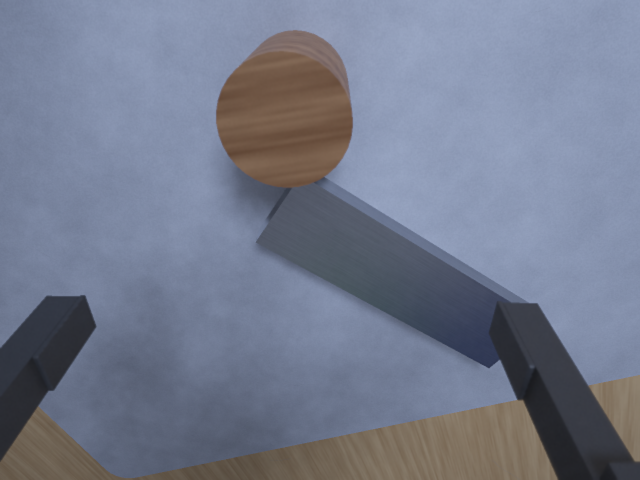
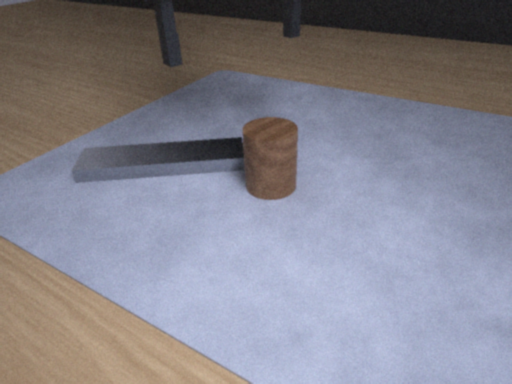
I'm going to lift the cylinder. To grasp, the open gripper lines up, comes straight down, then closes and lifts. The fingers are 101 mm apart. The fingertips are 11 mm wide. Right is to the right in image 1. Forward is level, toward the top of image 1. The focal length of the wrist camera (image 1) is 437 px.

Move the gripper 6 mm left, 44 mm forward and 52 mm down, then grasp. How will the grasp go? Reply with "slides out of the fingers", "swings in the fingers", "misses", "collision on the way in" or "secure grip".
misses

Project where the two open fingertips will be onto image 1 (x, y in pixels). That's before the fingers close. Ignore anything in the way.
(114, 83) and (449, 85)

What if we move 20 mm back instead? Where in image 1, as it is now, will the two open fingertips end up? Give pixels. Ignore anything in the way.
(111, 365) and (477, 372)

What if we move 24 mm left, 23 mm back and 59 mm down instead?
(117, 256) and (372, 259)

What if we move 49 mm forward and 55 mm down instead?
(133, 68) and (468, 68)

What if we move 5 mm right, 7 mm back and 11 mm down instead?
(135, 304) and (494, 309)

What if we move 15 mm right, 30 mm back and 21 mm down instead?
(191, 339) and (501, 344)

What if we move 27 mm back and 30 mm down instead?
(154, 312) and (448, 317)
